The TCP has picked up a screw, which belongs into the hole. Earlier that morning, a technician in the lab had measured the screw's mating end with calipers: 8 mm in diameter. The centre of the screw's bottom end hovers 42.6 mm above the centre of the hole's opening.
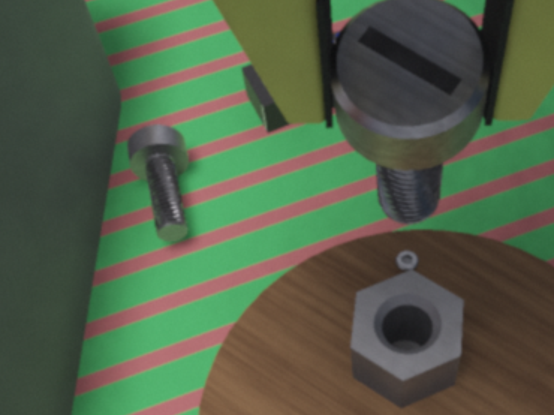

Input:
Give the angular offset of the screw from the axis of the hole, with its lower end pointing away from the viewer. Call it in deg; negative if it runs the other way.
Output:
11
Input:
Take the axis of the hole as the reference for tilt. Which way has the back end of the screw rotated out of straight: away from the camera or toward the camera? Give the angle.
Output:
Toward the camera, 11°
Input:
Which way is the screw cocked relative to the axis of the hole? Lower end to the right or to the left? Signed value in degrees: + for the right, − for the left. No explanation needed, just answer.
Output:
1
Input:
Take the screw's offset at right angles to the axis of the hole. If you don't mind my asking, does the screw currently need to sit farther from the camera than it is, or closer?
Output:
farther
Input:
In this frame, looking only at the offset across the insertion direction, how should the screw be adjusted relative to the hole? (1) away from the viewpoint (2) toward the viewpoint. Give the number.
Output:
1
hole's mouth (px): [407, 323]
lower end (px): [409, 196]
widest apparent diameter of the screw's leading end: 61 px
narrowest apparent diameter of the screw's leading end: 56 px
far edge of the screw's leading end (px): [410, 169]
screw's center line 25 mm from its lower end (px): [409, 86]
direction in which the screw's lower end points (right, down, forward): [0.06, 0.23, 0.97]
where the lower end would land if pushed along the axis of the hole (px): [400, 345]
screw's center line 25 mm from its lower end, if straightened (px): [417, 47]
